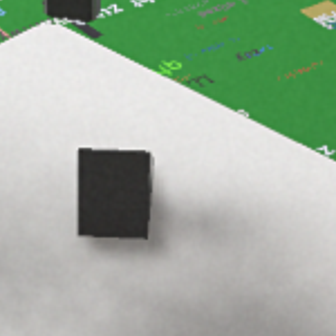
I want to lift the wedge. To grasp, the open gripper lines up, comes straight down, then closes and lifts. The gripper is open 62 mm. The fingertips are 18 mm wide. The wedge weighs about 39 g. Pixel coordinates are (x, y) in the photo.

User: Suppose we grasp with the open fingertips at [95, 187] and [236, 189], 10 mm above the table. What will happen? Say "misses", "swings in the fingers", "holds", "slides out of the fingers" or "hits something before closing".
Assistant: hits something before closing
